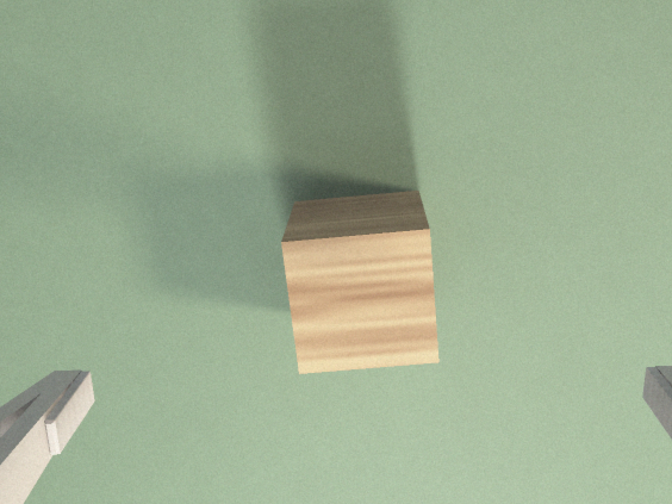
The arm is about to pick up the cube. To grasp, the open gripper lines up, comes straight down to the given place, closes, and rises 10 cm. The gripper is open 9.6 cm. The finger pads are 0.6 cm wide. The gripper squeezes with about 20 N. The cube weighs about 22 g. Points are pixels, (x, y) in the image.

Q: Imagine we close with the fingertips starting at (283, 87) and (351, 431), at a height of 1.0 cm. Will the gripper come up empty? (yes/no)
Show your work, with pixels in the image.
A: Way in: clear.
The fingers overlap it by 2.3 cm from their tips.
Width at the pads: 3.2 cm
Once gripped, the pads press on it head-on.
Weight: about 22 g
Center of mass: (362, 276), 1.1 cm horizontally from the middle of where it's gripped
The pads can hold that.
Answer: no
